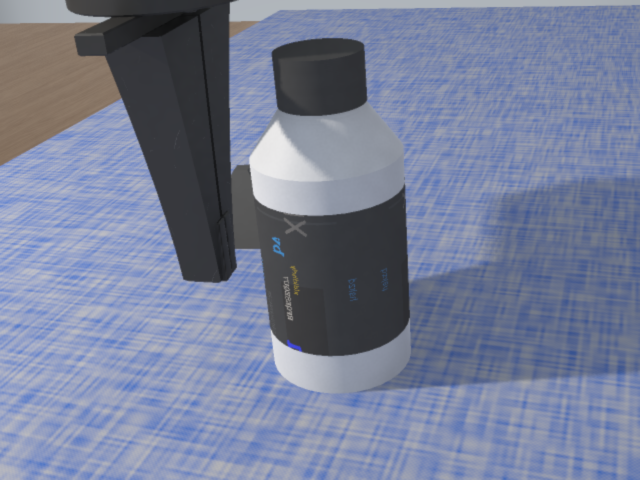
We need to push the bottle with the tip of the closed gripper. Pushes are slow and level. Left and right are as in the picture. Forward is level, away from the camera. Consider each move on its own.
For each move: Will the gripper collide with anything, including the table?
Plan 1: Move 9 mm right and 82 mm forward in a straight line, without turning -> Yes
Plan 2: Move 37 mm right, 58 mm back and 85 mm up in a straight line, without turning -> Yes
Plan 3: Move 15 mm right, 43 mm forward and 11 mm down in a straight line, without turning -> No
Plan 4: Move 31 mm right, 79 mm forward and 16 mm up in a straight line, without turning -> No
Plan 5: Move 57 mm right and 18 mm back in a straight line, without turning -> Yes
